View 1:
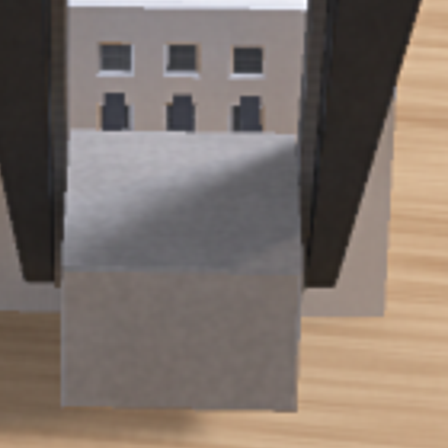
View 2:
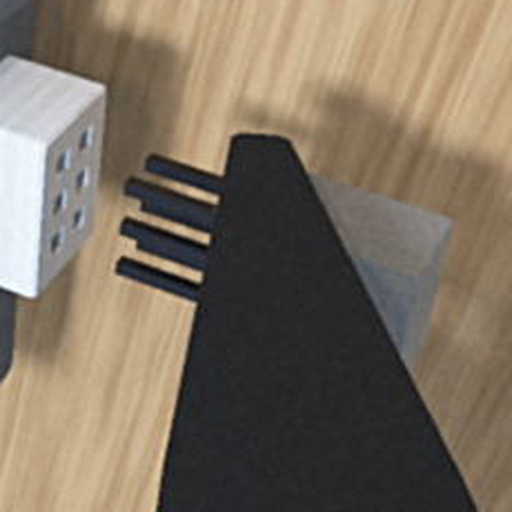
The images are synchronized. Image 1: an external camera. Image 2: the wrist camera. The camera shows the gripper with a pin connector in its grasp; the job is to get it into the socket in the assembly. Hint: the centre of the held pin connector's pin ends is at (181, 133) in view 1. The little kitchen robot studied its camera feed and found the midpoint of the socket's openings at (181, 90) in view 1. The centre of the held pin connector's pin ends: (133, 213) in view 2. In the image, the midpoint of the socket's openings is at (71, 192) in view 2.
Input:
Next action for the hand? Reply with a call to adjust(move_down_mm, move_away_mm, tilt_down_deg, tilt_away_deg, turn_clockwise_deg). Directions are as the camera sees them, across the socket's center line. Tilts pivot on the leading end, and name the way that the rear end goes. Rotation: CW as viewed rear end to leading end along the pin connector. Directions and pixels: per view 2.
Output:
adjust(0.1, -0.1, 0, 0, 0)
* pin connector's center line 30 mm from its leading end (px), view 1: (180, 328)
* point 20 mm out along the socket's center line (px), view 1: (181, 210)
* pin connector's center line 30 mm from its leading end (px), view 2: (405, 308)
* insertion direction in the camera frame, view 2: [-0.90, -0.31, 0.31]
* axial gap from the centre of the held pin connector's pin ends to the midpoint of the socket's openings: 7 mm
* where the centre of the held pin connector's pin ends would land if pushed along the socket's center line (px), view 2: (71, 192)
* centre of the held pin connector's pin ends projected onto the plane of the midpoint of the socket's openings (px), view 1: (181, 92)
